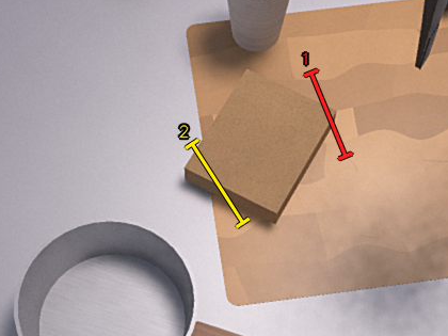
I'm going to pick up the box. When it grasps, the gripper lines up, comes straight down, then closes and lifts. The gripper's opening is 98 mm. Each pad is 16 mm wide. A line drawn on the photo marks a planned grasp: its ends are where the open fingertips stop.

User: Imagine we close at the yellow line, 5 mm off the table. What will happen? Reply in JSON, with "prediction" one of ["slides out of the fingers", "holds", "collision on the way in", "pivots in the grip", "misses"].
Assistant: {"prediction": "slides out of the fingers"}
